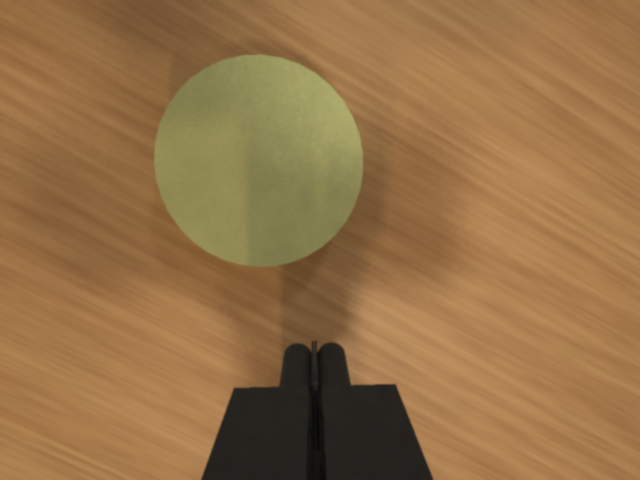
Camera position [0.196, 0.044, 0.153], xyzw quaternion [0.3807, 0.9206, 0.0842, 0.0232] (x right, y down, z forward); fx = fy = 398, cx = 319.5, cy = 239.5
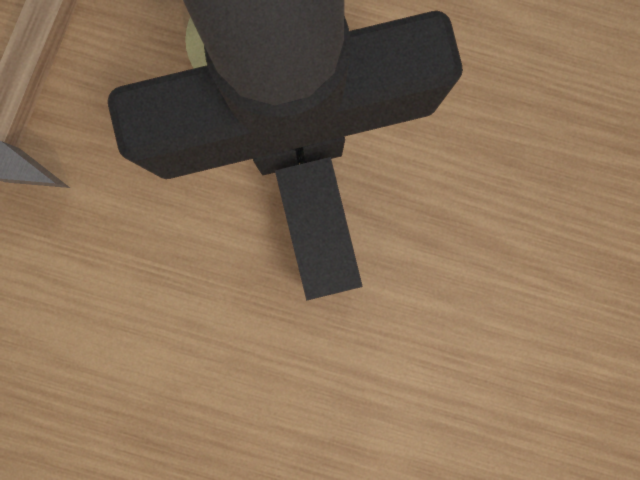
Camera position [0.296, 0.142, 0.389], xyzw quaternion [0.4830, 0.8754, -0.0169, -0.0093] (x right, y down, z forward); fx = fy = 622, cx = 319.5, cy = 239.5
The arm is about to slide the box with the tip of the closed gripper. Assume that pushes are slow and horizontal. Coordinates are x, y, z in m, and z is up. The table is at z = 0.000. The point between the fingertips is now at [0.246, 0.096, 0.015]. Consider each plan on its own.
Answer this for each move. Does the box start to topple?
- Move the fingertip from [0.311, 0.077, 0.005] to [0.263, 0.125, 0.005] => No.
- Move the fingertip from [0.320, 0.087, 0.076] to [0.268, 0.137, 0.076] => Yes.
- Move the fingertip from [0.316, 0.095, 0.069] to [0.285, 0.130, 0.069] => Yes.
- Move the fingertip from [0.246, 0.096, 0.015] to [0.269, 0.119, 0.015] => No.
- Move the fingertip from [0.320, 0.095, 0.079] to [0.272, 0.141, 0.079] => Yes.
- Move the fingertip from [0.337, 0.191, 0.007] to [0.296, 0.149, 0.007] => No.
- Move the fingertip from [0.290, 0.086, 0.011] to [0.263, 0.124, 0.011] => No.
